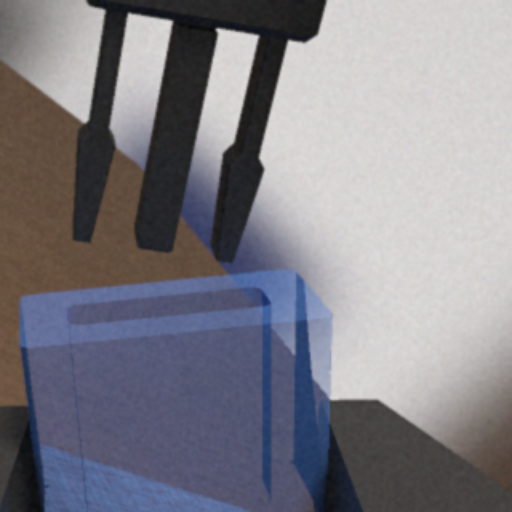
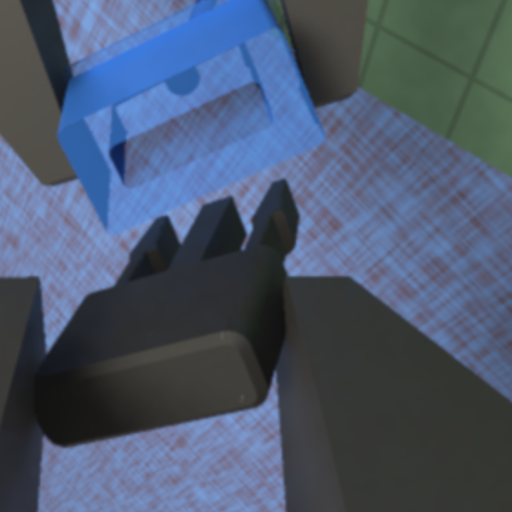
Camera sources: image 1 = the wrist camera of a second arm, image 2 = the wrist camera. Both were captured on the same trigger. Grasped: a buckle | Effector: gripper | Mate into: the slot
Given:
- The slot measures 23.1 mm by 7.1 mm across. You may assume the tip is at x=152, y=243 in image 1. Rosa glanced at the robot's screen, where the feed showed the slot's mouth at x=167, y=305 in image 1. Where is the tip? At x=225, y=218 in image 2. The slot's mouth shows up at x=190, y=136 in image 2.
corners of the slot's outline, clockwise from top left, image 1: x=66, y=305, x=259, y=286, x=273, y=305, x=68, y=326
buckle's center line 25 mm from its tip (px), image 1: x=194, y=30
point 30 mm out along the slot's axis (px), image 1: x=152, y=24
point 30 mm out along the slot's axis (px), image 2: x=201, y=217
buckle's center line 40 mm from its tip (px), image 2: x=159, y=354
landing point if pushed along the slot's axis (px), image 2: x=223, y=207
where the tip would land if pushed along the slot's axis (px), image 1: x=153, y=275
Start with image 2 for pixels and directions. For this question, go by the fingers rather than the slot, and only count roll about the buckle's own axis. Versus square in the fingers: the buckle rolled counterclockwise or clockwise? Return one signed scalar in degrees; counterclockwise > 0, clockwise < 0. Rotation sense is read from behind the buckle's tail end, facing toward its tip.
22.7
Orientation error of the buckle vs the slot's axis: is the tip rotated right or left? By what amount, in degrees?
right, 14.4 degrees
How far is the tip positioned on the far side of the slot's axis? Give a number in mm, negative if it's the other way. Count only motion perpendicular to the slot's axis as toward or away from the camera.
11.4
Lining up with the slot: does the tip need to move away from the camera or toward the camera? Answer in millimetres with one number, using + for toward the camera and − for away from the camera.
11.4
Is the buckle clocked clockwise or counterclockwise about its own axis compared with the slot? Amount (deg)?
clockwise, 2.1 degrees
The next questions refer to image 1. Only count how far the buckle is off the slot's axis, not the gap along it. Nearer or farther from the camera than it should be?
farther
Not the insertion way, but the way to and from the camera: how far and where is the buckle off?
11.7 mm too far from the camera
